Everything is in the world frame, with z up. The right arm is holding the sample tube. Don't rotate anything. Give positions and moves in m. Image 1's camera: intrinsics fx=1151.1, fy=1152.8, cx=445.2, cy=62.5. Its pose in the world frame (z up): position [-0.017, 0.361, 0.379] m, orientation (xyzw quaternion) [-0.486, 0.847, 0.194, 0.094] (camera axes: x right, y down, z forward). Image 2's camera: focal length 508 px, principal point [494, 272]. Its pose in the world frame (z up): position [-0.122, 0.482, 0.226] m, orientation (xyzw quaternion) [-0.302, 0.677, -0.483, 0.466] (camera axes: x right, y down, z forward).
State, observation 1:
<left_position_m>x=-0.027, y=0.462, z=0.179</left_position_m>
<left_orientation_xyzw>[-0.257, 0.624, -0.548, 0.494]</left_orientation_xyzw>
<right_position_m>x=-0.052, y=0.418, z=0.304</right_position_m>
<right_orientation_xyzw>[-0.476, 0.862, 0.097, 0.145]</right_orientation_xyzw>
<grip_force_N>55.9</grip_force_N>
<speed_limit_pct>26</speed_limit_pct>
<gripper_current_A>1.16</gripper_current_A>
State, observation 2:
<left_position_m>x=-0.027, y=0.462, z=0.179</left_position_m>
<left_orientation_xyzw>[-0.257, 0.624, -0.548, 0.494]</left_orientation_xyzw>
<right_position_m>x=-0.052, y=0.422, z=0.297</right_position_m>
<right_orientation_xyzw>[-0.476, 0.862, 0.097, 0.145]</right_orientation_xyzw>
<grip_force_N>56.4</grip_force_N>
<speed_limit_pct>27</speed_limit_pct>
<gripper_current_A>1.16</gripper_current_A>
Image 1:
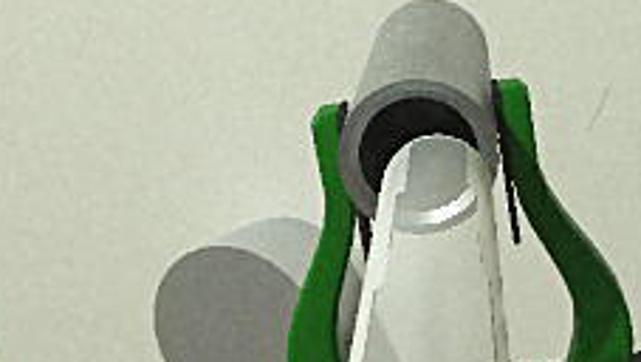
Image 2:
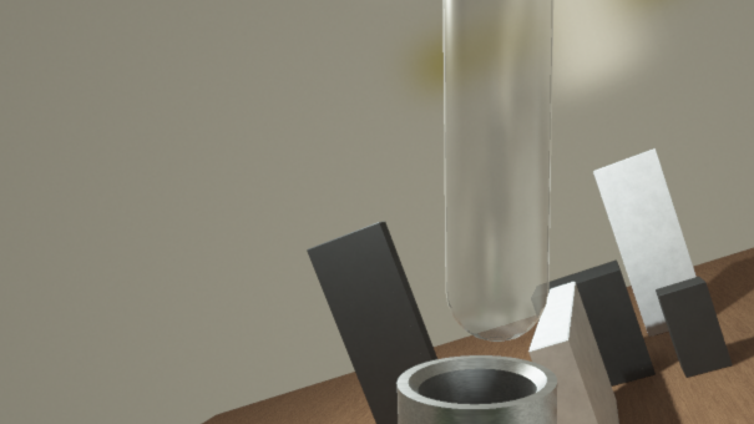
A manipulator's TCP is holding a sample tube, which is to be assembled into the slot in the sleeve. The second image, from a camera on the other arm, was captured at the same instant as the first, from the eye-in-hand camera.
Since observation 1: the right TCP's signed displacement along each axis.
x=0.000, y=0.004, z=-0.007
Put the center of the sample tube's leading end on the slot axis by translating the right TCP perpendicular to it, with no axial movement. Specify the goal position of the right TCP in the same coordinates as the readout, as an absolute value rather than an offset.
x=-0.050, y=0.425, z=0.298
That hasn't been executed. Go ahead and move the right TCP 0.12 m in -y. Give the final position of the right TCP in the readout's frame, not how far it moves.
x=-0.052, y=0.302, z=0.297
